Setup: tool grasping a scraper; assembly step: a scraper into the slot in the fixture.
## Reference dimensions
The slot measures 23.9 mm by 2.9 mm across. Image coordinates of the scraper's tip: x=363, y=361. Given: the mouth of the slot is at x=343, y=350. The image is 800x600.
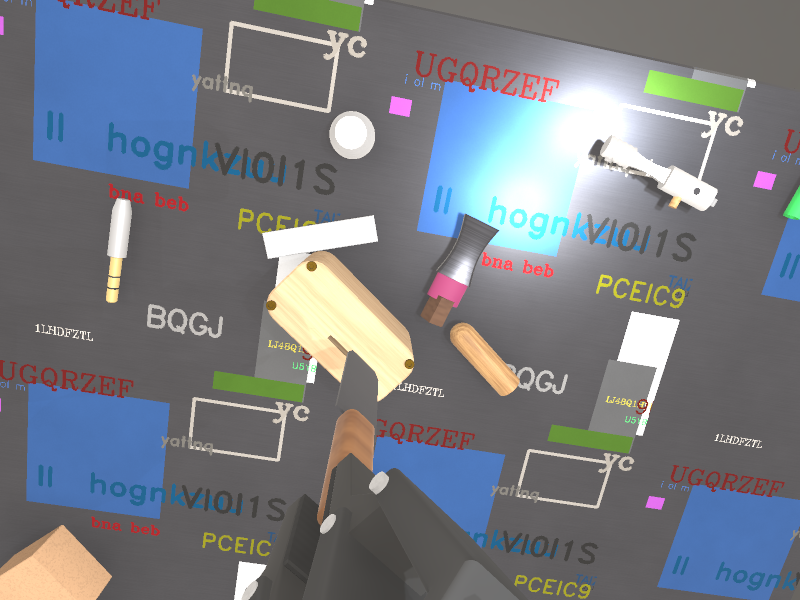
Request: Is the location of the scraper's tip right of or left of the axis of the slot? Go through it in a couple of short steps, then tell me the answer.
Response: Tip at x=363, y=361, slot at x=343, y=350
Gap along the axis ≈ 15.0 mm
Pushed straight in, it lands at x=364, y=352
Its miss has a component of 20.7 px right
Scale that way ≈ 1.76 px/mm
Offset = 20.7 / 1.76 = 11.8 mm
Answer: Right

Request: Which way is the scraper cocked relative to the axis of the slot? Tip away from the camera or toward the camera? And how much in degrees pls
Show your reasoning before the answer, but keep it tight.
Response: If it were straight, the scraper would be seen about 20° from end-on
It's seen about 20° from end-on
Its tail end leans 20 - 20 = 0°
Answer: 0°

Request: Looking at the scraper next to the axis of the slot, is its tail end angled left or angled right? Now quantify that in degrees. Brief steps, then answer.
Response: Tip at x=363, y=361
50 mm back along its center line: x=358, y=400
If it were straight, that would be at x=358, y=400
The difference has a component of 0.0 px left
At about 2.27 px/mm, that's 0.0 / 2.27 = 0.0 mm
Its tail end leans asin(0.0 / 50) = 0° that way
Answer: 0°

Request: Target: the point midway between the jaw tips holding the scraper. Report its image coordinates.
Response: x=346, y=505

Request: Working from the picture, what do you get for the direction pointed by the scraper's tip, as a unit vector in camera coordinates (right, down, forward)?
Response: [-0.03, -0.22, 0.97]

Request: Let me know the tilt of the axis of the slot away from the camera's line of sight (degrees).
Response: 19°

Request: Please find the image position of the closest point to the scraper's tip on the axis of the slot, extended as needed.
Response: x=341, y=360

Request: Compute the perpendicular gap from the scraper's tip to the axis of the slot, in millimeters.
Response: 11.9 mm
